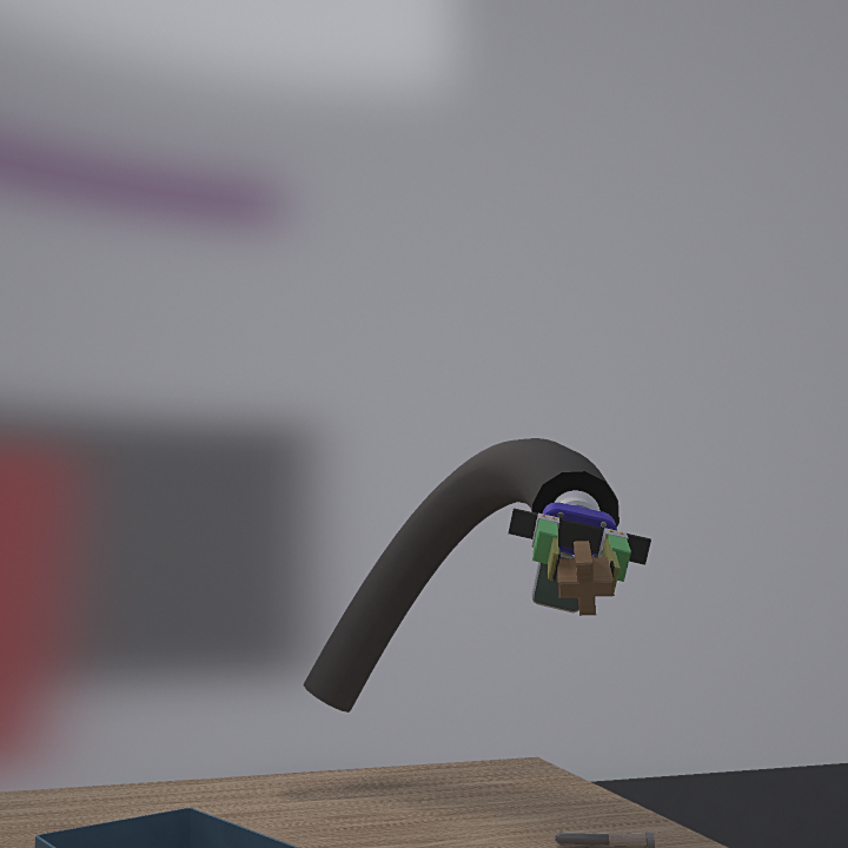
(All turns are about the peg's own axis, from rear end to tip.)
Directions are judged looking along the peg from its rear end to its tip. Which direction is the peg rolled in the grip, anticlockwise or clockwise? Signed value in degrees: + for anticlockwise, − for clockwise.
-16
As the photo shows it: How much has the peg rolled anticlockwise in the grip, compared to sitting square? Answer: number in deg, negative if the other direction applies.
16
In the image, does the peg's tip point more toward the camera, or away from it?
toward
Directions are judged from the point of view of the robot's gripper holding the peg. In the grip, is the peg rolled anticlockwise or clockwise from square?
clockwise
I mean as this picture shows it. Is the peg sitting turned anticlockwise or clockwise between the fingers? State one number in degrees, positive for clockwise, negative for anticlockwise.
-16
